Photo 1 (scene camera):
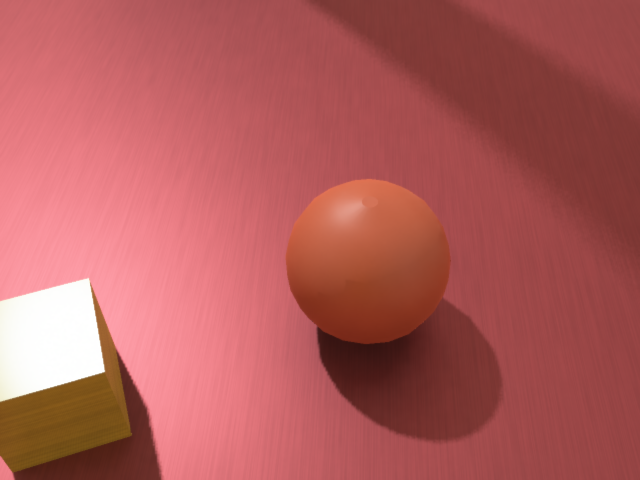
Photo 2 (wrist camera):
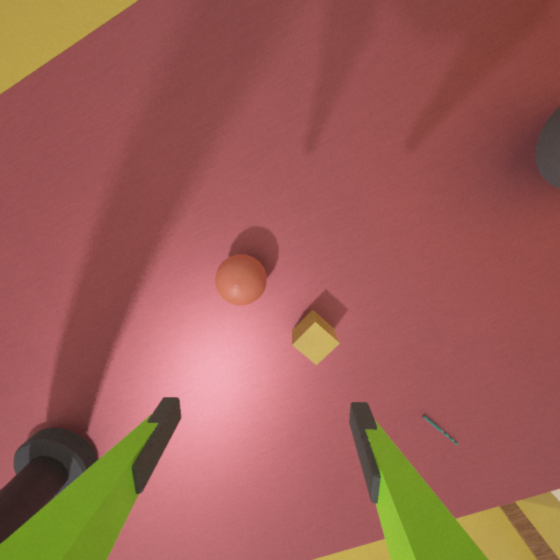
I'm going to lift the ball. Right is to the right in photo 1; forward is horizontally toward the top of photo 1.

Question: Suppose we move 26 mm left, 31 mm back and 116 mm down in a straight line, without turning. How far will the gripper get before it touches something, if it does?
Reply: All the way
